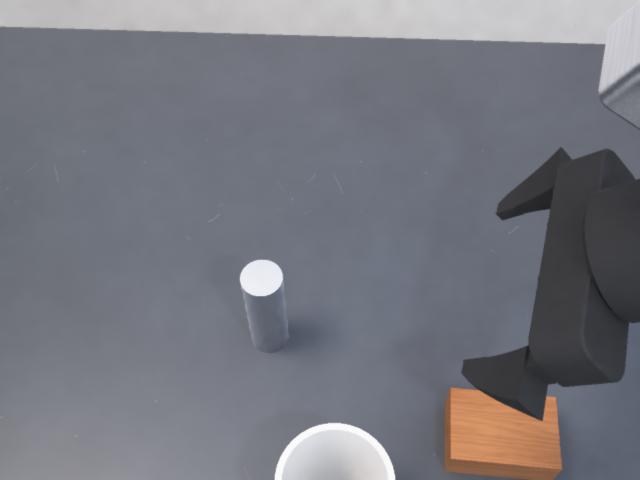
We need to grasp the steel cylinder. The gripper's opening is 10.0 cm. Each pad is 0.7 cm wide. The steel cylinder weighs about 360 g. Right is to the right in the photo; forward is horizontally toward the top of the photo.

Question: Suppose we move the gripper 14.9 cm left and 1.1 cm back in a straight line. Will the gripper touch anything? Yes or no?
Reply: No
